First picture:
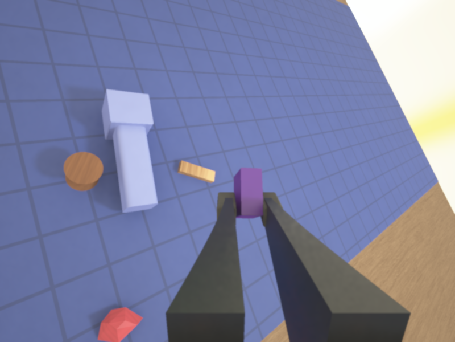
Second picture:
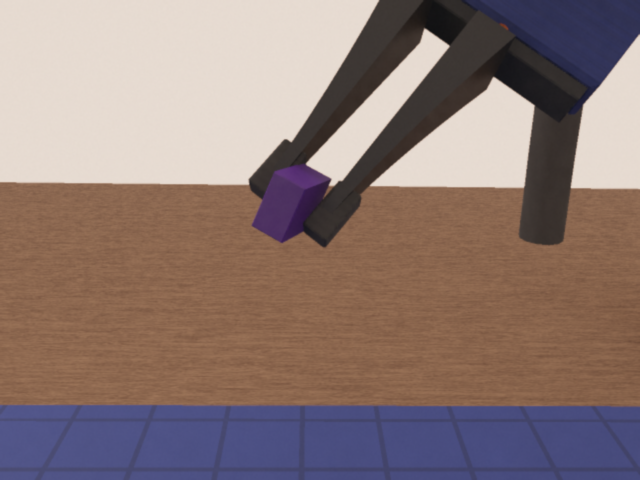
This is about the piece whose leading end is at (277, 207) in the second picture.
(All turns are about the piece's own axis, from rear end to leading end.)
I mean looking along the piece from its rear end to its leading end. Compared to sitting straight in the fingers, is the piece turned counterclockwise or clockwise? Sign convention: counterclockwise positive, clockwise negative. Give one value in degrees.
-9
